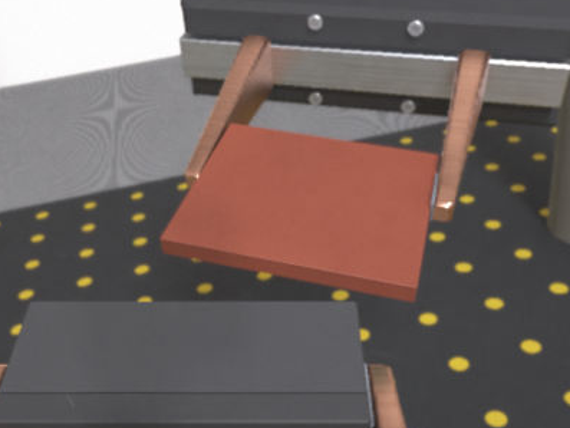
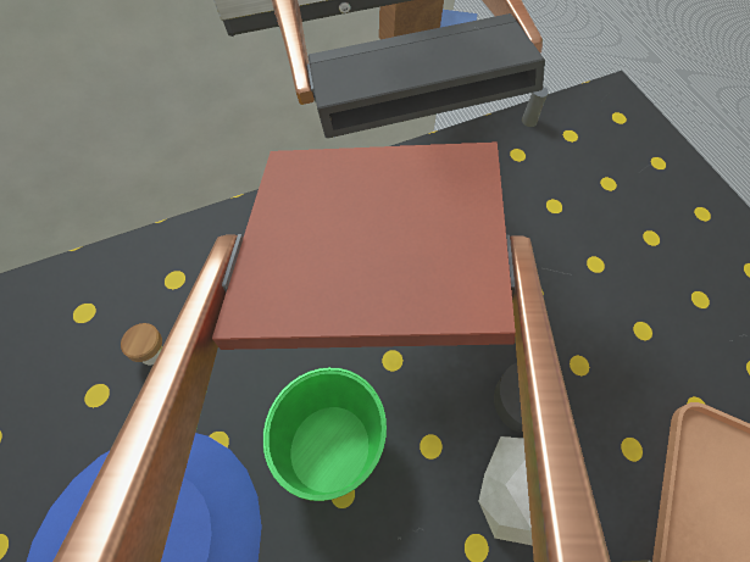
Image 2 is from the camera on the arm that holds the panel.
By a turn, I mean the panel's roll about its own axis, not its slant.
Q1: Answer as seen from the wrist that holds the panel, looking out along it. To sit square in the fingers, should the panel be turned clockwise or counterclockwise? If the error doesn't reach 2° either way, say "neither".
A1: Clockwise
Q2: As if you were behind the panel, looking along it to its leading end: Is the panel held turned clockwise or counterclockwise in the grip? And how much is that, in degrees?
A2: Counterclockwise, 3°
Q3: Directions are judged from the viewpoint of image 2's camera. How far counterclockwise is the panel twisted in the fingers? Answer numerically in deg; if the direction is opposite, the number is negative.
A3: 3
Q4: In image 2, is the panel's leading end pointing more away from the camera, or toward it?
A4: Away
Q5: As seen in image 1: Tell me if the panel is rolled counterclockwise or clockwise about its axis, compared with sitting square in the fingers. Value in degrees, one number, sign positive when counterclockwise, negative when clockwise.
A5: -3
